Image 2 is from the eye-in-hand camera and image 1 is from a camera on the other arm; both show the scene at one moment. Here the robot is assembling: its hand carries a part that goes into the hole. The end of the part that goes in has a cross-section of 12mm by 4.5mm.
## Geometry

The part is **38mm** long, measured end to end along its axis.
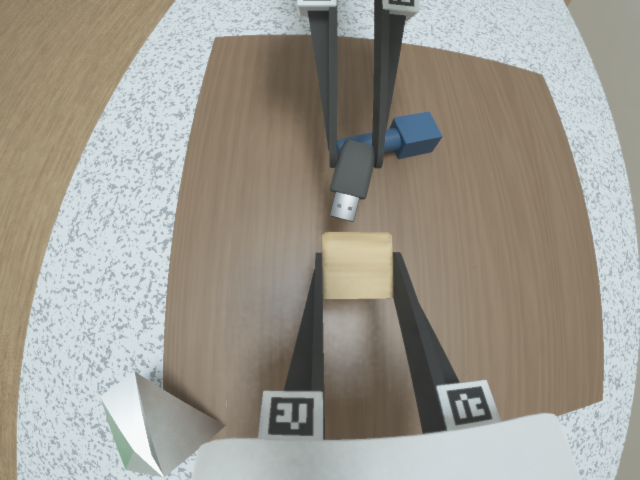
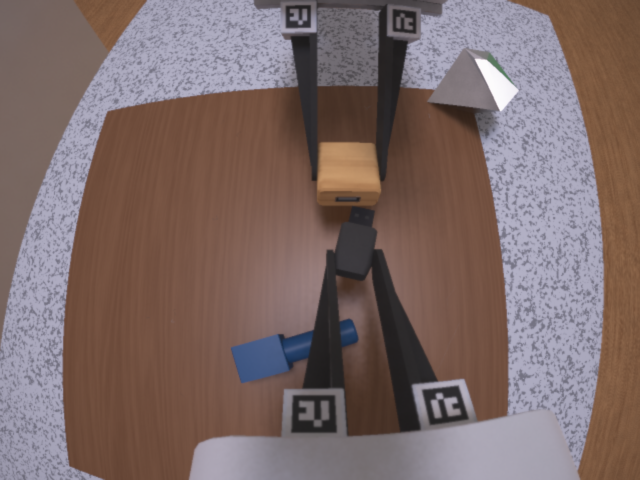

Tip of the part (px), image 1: (341, 219)
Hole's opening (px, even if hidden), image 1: (356, 235)
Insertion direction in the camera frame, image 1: [0.00, 0.98, -0.17]
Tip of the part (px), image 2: (363, 210)
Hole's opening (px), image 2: (347, 199)
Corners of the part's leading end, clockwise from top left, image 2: (352, 205), (375, 210), (373, 215), (351, 210)
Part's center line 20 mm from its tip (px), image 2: (356, 242)
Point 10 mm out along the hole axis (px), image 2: (348, 216)
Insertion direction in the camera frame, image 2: [-0.01, -0.94, 0.35]
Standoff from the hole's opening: 7.7 mm
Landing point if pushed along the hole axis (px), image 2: (362, 197)
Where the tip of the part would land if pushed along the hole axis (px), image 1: (341, 234)
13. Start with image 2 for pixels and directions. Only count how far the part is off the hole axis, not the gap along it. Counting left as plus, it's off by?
-7.6 mm
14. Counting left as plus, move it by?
7.6 mm
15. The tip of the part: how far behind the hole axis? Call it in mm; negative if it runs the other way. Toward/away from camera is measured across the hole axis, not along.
-1.6
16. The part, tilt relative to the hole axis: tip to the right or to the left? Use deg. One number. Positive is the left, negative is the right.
-13
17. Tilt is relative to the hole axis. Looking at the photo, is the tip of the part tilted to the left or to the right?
To the right.
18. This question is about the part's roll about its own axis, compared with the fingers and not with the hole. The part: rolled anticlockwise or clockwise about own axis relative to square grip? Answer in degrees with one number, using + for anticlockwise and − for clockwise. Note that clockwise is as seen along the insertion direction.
-1
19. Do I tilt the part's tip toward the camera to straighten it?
Yes.
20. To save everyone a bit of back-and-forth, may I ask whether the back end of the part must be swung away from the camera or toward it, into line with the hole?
Away
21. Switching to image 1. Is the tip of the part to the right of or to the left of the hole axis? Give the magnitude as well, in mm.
Left, 7.1 mm
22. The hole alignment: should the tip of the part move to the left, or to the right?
Right
